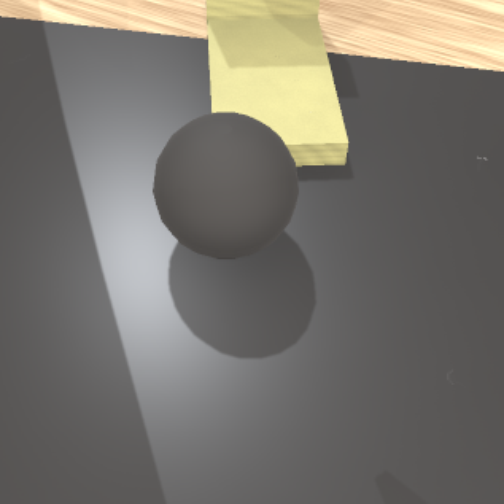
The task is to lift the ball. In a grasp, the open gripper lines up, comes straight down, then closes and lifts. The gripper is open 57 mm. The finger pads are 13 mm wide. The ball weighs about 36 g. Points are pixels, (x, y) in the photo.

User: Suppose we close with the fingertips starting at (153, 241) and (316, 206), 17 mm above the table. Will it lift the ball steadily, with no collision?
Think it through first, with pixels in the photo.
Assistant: Way in: clear.
The fingers overlap it by 31 mm from their tips.
Width at the pads: 47 mm
Once gripped, the pads press on it about 20° from head-on.
Weight: about 36 g
Center of mass: (226, 186), 11 mm horizontally from the middle of where it's gripped
The pads can hold that.
Answer: Yes.
